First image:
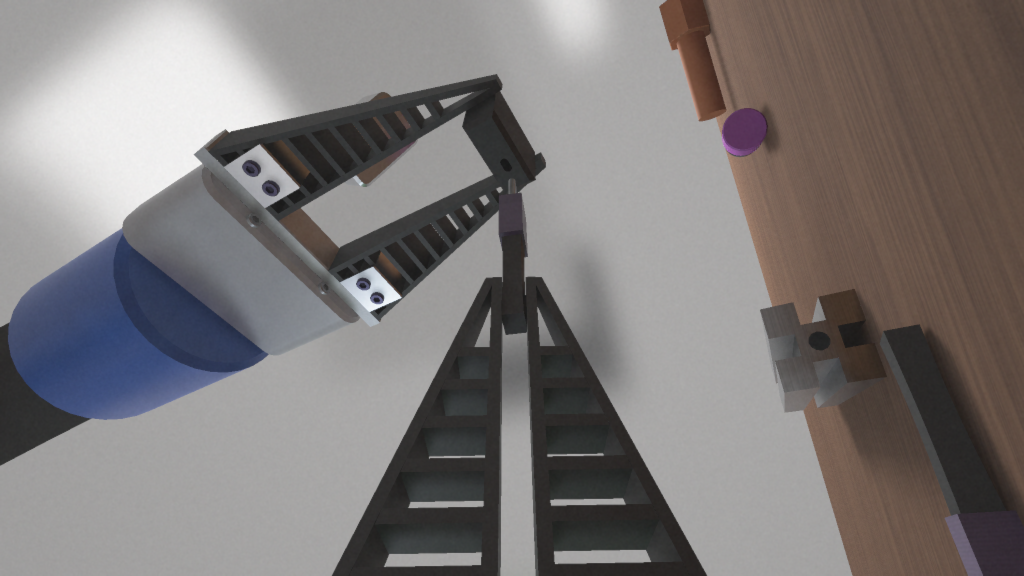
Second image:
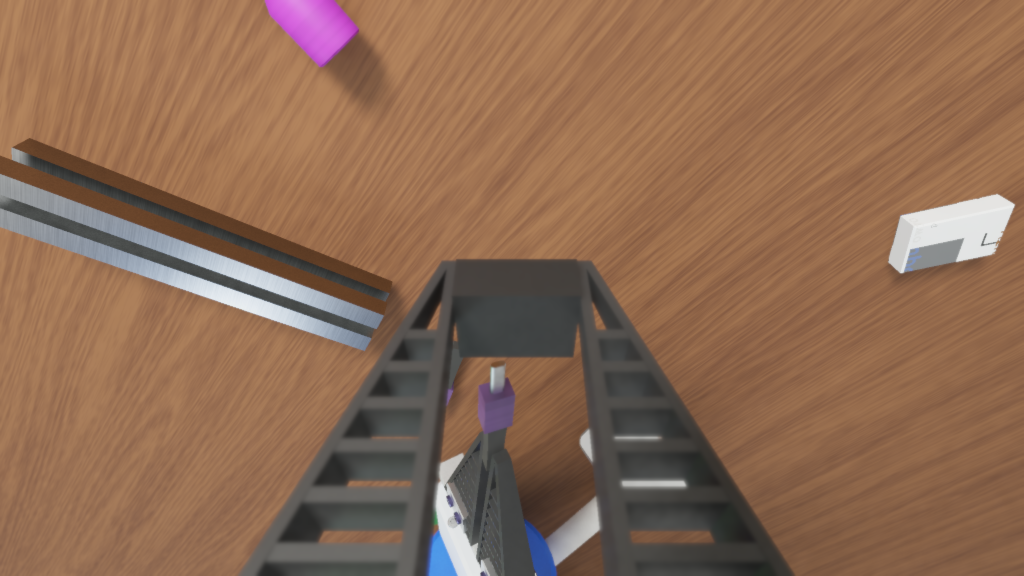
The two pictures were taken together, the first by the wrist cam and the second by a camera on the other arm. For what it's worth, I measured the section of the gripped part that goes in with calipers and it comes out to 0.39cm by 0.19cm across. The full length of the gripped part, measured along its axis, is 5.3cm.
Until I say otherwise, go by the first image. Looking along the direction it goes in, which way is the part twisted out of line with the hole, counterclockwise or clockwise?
It's twisted 20° clockwise out of line.

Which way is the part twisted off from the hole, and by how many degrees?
Clockwise, 20°

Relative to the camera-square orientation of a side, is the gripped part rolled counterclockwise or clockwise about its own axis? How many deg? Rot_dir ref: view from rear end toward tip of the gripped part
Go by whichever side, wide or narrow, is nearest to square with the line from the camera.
8 deg counterclockwise

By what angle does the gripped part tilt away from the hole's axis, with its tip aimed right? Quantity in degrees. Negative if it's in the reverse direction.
-2

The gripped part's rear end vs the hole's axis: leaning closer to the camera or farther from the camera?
Farther

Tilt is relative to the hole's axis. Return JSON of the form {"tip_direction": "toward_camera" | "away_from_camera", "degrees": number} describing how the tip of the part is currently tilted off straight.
{"tip_direction": "toward_camera", "degrees": 3}

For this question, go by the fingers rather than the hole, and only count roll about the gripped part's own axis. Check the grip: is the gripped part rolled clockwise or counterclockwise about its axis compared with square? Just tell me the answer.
Counterclockwise
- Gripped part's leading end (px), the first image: (512,184)
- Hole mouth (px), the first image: (506,165)
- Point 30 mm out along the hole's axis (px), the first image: (502,220)
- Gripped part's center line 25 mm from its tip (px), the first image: (513,239)
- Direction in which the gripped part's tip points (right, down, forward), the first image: [-0.01, -0.68, 0.74]
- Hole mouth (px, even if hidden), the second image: (502,342)
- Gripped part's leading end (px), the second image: (498,364)
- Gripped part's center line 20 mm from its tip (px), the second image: (495,407)
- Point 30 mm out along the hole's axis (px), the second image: (504,411)
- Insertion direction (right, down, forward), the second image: [0.00, -0.70, -0.71]
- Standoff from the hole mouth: 0.0108 m
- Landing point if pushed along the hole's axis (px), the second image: (497,336)
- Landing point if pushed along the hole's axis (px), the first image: (513,166)
